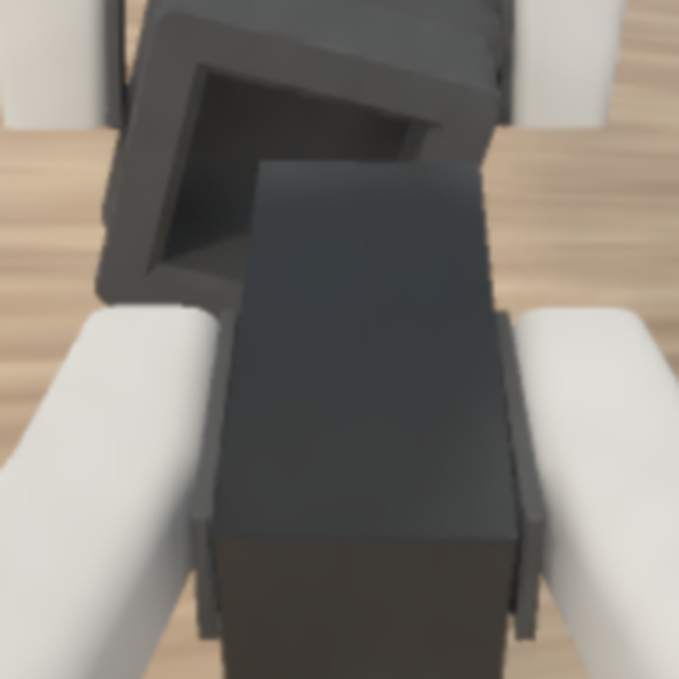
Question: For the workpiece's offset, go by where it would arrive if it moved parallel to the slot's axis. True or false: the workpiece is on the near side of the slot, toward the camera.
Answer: True
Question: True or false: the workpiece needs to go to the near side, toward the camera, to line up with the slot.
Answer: False
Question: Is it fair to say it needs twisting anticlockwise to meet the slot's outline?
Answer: No
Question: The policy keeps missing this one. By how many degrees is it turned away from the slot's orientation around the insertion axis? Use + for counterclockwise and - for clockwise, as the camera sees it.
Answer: 15.2°
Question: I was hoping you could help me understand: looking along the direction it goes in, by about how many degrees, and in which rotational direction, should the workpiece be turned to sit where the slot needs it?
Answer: 15.2° clockwise
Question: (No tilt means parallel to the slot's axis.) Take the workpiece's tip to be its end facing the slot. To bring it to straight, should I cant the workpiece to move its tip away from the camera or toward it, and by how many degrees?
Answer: Tip away from the camera, 7.5°
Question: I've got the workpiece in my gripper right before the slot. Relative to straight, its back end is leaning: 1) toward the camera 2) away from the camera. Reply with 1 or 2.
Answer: 2
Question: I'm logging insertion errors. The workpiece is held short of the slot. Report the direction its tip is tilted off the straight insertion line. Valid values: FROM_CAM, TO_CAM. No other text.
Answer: TO_CAM
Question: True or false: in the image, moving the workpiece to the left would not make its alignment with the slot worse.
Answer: True
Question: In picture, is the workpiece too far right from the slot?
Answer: Yes
